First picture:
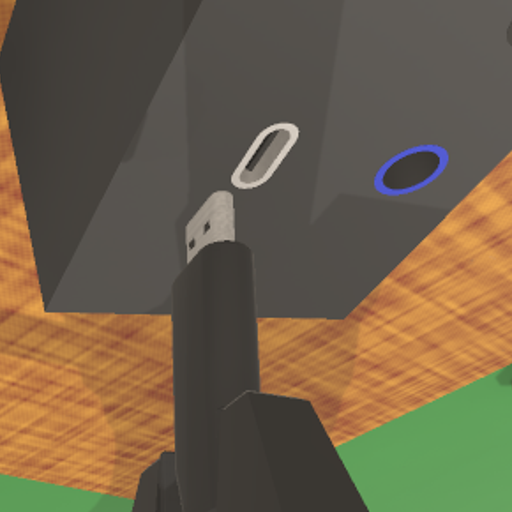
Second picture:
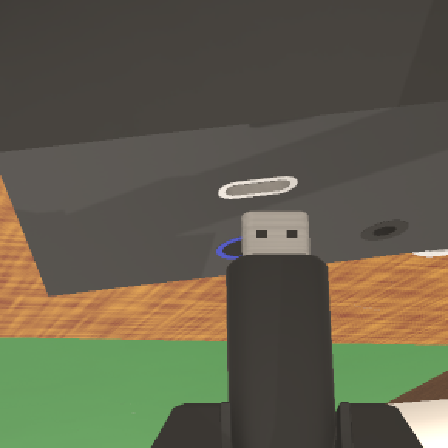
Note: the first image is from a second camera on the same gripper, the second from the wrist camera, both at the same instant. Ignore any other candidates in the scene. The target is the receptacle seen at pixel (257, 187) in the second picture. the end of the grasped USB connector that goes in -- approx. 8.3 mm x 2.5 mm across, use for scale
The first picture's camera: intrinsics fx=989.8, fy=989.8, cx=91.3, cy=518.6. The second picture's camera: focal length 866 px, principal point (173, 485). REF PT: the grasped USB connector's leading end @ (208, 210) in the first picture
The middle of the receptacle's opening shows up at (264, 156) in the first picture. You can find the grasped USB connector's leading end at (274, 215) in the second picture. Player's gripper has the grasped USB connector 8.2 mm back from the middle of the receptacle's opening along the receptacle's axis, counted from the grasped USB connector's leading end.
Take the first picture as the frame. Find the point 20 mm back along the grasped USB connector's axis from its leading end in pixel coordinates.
(215, 381)
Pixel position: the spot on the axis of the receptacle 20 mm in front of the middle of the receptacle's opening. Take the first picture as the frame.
(308, 306)
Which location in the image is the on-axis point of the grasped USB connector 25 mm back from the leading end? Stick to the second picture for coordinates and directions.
(281, 404)
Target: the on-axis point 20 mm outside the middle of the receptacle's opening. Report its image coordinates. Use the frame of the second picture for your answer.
(278, 329)
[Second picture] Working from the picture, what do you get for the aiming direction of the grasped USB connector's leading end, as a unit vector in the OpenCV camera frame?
[0.00, -0.96, 0.27]
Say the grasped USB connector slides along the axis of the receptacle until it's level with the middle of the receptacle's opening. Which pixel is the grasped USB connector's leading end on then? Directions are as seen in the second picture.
(265, 153)
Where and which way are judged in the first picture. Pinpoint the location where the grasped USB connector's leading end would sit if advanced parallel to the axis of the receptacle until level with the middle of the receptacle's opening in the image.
(192, 150)
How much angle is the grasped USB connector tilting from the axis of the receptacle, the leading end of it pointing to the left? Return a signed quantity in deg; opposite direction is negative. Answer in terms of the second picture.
-5.6
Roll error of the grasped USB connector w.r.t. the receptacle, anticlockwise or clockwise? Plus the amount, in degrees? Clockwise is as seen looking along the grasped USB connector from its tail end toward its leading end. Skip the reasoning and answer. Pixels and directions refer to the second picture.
0.0°
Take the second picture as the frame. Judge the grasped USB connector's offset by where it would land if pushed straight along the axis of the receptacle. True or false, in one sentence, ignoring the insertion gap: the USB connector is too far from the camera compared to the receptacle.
False, it is not too far from the camera.
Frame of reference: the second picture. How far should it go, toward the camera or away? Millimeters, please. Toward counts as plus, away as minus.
-9 mm
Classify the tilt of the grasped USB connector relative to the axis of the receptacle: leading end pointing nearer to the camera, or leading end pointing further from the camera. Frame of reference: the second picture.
Further
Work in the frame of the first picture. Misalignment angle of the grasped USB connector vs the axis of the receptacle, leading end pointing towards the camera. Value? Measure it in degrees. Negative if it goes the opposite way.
+0.7
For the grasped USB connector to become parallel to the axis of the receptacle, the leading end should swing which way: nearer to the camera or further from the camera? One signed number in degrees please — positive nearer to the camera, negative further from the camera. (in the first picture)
-0.7
